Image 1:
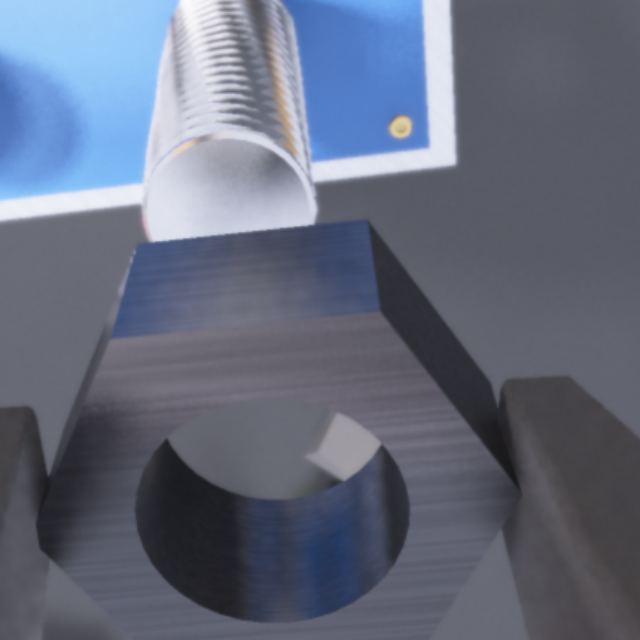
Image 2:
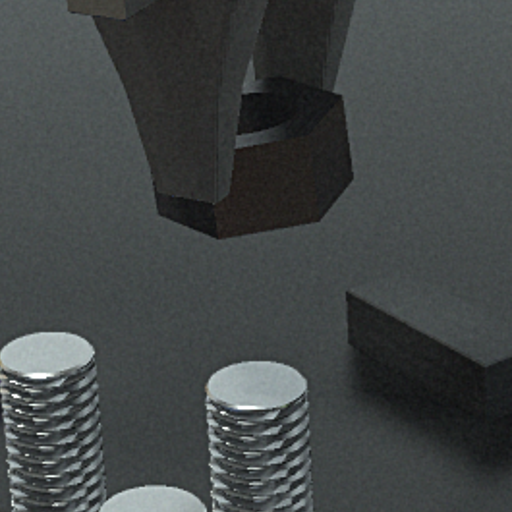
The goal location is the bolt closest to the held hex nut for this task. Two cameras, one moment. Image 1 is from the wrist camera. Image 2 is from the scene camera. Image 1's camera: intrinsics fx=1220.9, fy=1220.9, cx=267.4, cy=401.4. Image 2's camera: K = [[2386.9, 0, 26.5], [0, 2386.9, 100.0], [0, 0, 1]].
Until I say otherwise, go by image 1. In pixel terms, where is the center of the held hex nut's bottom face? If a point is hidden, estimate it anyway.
x=275, y=402
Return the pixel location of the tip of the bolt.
x=228, y=215
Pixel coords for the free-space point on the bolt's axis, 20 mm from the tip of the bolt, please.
x=227, y=288
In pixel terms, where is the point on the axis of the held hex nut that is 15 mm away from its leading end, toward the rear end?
x=273, y=483
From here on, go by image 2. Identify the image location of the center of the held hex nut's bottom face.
x=256, y=198
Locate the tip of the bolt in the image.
x=255, y=383
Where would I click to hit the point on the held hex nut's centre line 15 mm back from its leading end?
x=246, y=136
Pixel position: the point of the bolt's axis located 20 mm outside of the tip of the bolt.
x=250, y=304
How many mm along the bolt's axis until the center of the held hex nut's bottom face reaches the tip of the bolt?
43.9 mm
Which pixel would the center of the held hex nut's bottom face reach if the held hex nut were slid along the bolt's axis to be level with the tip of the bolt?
x=266, y=373
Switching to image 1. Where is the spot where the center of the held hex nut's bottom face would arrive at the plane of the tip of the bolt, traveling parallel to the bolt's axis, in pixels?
x=266, y=216
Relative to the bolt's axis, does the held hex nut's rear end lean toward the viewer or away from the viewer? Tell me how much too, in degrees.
4 deg toward
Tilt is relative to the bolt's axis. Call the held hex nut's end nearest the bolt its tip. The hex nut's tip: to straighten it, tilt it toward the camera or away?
Toward, by 4°.
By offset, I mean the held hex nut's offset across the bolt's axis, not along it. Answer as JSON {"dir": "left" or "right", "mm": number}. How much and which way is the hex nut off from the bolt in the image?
{"dir": "right", "mm": 5.1}
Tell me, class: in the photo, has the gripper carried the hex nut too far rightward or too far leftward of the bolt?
It has carried it too far rightward.
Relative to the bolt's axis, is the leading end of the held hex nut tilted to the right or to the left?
right
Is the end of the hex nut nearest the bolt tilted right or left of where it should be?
right
